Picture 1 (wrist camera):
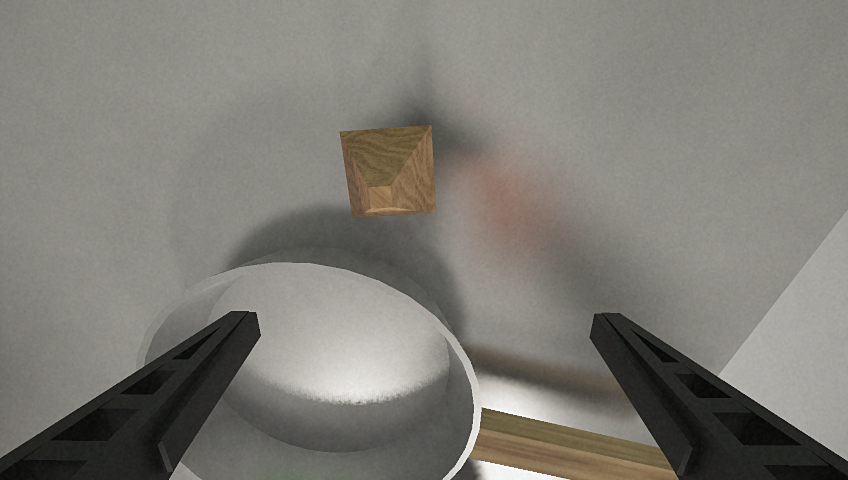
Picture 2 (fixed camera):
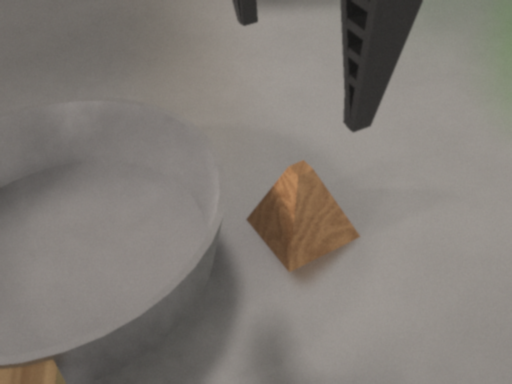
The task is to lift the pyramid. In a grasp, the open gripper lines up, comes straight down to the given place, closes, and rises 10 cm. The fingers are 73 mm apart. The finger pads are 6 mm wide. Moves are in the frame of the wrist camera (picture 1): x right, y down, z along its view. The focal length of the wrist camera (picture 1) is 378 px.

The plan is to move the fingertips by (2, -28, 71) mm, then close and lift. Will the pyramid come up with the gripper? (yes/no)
no
